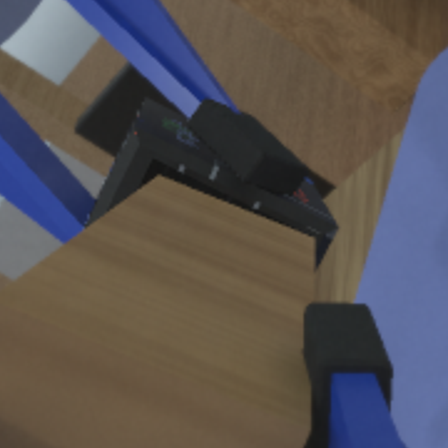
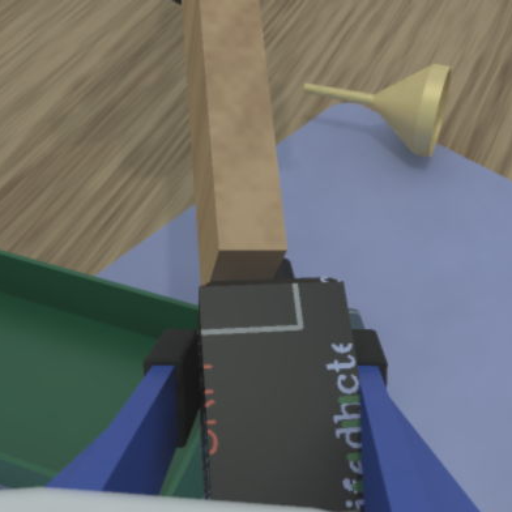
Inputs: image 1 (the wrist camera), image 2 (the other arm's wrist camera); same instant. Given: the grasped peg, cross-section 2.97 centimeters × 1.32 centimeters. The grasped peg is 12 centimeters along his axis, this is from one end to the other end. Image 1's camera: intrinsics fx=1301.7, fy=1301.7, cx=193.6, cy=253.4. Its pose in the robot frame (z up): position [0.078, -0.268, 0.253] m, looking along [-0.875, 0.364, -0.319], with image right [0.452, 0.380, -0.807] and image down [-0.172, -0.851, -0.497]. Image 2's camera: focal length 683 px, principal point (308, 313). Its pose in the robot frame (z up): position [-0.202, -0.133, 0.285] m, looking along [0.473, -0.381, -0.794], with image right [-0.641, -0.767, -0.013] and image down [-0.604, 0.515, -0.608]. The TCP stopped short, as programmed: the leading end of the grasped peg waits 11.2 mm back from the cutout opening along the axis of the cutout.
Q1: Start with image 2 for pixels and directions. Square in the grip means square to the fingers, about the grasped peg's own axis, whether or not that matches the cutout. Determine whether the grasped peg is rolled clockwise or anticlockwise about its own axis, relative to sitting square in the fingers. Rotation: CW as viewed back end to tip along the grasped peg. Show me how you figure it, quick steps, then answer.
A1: Across its tip, its midline runs from (209, 280) to (272, 279)
Square in the fingers, that would run from (213, 276) to (267, 284)
So it's rolled about 21° clockwise
Answer: Clockwise
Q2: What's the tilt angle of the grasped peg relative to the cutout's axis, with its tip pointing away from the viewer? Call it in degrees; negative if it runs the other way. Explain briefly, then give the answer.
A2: Tip at (241, 280)
50 mm back along its center line: (223, 81)
If it were straight, that would be at (224, 98)
The difference has a component of 17.4 px toward the viewer
At about 3.09 px/mm, that's 17.4 / 3.09 = 5.6 mm
Its back end leans asin(5.6 / 50) = 6° that way, so its tip points away from the viewer
Answer: 6
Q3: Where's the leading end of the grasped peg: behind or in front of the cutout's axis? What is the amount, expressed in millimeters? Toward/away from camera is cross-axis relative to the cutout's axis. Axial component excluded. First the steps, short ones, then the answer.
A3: Tip at (241, 280), cutout at (255, 326)
Gap along the axis ≈ 11.2 mm
Pushed straight in, it lands at (245, 328)
Its miss has a component of 1.3 px away from the viewer
Scale that way ≈ 2.06 px/mm
Offset = 1.3 / 2.06 = 0.6 mm
Answer: Behind, 0.6 mm
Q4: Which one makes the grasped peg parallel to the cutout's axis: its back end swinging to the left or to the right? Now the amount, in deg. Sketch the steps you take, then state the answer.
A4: Tip at (241, 280)
50 mm back along its center line: (223, 81)
If it were straight, that would be at (224, 98)
The difference has a component of 1.0 px to the right
At about 4.24 px/mm, that's 1.0 / 4.24 = 0.2 mm
Its back end leans asin(0.2 / 50) = 0° that way
Answer: 0°
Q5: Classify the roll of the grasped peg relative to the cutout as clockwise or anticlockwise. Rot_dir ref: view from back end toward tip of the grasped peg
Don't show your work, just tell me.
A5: Anticlockwise
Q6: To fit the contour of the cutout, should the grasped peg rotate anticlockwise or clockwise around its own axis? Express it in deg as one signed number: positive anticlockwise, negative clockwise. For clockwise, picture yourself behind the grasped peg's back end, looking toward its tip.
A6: -5
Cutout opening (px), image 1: (212, 235)
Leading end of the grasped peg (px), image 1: (222, 240)
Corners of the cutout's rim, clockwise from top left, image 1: (153, 158), (310, 235), (271, 311), (115, 235)
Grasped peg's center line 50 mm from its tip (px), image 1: (196, 290)
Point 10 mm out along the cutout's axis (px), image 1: (213, 246)
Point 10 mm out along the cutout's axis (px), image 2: (250, 283)
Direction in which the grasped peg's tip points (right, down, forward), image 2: [0.11, 0.94, -0.32]
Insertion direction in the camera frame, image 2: [0.12, 0.90, -0.43]
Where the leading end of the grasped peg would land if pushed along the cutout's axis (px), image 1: (221, 229)
